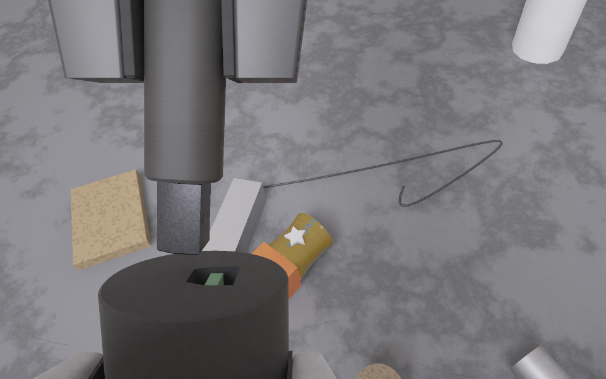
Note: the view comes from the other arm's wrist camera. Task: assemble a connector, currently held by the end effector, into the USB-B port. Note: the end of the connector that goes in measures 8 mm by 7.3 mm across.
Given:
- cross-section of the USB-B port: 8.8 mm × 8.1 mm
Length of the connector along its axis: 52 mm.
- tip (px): (183, 247)
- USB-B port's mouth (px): (213, 275)
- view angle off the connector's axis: 72 degrees
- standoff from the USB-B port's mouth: 4.8 mm
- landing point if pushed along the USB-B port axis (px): (184, 273)

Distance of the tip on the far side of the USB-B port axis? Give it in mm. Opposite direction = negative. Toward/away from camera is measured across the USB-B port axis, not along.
2.0

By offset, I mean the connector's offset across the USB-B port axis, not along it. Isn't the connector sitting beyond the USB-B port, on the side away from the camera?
Yes

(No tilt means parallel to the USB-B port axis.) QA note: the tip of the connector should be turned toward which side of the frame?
Right

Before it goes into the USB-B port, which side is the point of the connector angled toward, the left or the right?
It's angled toward the left.
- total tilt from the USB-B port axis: 4 degrees
